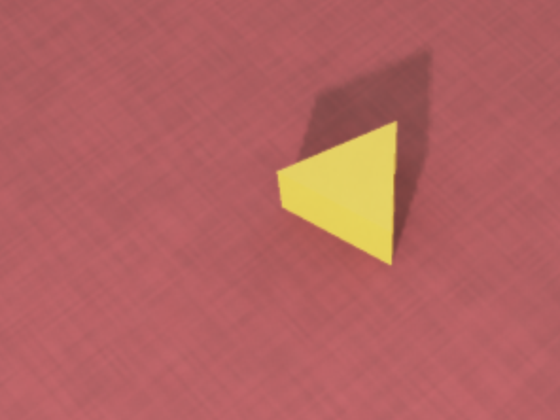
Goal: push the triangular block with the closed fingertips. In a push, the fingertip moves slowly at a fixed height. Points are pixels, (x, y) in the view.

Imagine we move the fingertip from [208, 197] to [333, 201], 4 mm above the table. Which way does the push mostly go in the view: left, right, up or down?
right

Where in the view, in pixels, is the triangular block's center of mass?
[355, 192]

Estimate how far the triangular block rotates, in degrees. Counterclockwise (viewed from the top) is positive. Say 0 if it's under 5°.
0
